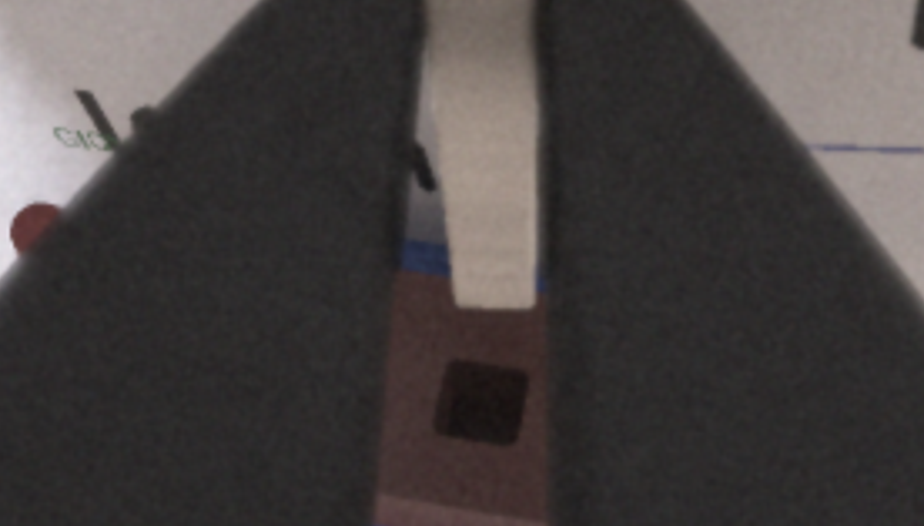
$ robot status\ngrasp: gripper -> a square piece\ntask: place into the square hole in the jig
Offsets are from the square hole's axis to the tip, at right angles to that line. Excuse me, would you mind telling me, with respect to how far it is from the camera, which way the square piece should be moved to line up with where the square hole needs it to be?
Nearer the camera
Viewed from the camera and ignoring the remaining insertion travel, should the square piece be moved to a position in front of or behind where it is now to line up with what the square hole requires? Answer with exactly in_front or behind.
in_front
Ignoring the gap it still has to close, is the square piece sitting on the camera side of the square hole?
No
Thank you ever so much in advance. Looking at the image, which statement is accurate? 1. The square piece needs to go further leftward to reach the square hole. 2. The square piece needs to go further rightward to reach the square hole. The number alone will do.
1
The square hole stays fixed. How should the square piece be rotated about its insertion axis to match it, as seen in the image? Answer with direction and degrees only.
clockwise 9 degrees
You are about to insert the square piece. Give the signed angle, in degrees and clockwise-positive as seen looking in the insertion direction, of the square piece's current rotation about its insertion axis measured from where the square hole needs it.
-9°
